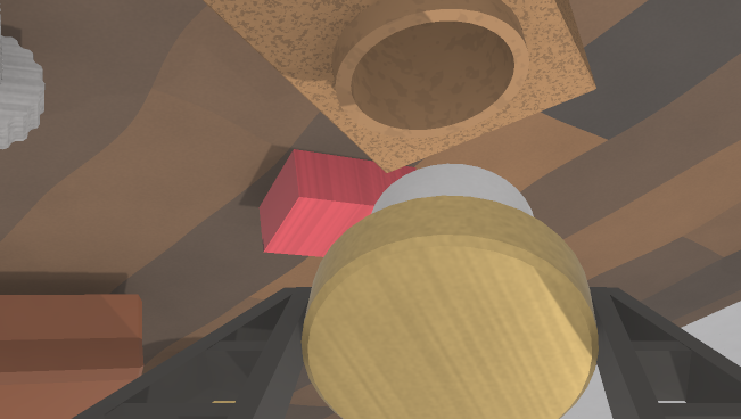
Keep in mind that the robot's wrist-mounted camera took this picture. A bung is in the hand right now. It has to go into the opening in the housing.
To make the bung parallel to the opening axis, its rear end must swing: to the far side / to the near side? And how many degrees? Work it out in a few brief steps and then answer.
If it were straight, the bung would be seen about 62° from end-on
It's seen about 35° from end-on
Its rear end leans 62 - 35 = 27° to the near side, so its leading end points to the far side
=> 27° to the far side
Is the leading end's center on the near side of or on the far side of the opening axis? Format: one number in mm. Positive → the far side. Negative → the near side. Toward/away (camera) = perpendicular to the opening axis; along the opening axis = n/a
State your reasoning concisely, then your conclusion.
Leading end at (452, 236), opening at (433, 80)
Gap along the axis ≈ 29.9 mm
Pushed straight in, it lands at (422, 89)
Its miss has a component of 7.3 px to the far side
Scale that way ≈ 3.58 px/mm
Offset = 7.3 / 3.58 = 2.0 mm
=> 2.0
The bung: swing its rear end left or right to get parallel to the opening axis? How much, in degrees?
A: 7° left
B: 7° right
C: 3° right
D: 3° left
B
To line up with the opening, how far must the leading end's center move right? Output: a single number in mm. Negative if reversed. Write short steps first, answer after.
Leading end at (452, 236), opening at (433, 80)
Gap along the axis ≈ 29.9 mm
Pushed straight in, it lands at (422, 89)
Its miss has a component of 13.2 px left
Scale that way ≈ 5.69 px/mm
Offset = 13.2 / 5.69 = 2.3 mm
=> 2.3
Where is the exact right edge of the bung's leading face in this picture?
(535, 225)
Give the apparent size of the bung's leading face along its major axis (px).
168
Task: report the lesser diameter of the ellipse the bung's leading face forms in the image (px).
137
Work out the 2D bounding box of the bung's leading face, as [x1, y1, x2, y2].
[368, 163, 536, 301]
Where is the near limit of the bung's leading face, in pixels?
(442, 164)
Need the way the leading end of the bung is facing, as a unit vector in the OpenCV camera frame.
[0.00, -0.61, 0.79]
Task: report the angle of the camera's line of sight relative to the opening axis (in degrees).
52
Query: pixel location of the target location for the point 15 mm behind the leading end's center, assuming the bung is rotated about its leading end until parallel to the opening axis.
(469, 321)
